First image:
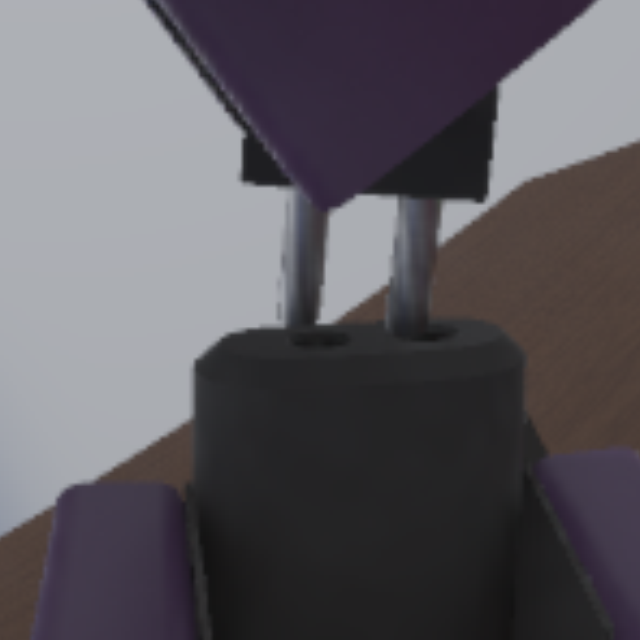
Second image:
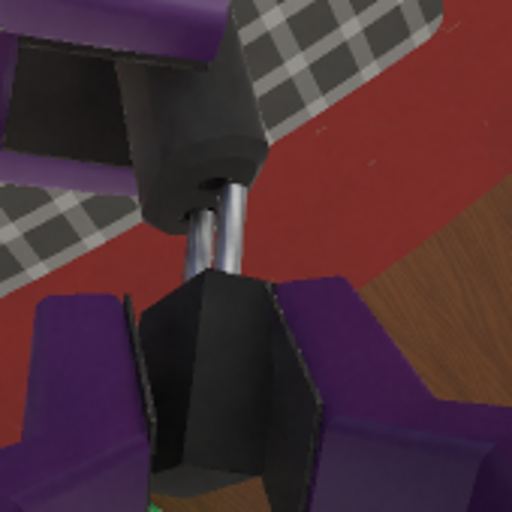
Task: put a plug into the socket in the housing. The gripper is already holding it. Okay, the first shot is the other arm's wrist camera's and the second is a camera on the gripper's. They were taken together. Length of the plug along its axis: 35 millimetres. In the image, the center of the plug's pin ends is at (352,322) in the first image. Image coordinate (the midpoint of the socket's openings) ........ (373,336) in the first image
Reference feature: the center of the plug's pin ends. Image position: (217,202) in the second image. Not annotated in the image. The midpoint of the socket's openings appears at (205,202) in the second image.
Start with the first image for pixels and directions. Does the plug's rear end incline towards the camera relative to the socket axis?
Yes

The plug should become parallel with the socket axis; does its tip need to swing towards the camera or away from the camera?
Towards

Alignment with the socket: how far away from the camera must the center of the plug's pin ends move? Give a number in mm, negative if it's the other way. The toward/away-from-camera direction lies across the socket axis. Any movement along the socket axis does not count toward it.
-1

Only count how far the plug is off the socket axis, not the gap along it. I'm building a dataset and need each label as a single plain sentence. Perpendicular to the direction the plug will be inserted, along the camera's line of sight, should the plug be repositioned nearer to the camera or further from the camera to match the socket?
It should be repositioned nearer to the camera.

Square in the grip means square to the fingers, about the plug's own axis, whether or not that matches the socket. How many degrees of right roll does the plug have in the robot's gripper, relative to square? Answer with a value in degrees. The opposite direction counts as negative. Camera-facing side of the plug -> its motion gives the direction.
-18

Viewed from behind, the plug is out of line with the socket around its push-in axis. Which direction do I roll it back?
Counterclockwise
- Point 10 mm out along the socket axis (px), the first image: (375,205)
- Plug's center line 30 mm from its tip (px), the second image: (190,441)
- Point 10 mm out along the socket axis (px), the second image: (221,275)
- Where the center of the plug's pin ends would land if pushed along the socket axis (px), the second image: (216,196)
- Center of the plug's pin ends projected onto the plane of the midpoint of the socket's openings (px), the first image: (351,334)
